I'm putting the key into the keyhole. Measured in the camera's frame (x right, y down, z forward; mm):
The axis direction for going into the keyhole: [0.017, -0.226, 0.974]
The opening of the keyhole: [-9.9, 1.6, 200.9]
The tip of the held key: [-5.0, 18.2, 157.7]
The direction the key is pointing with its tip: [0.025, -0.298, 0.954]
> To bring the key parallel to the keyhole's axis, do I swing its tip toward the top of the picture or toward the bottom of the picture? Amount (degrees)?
down, 4 deg
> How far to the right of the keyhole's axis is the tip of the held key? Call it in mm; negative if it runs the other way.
5.7
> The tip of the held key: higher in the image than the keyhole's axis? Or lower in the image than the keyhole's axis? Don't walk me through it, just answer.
lower
